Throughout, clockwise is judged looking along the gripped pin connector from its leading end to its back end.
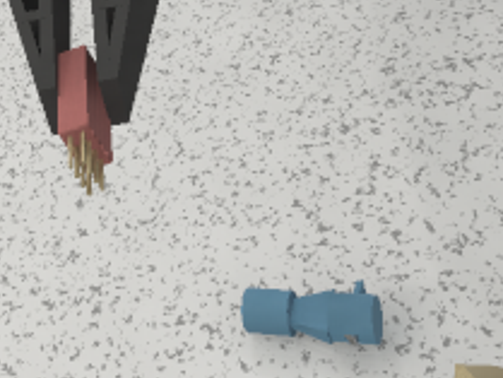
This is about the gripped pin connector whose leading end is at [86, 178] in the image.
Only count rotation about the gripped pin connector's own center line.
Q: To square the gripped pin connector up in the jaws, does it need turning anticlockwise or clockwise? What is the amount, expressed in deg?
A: clockwise, 14°
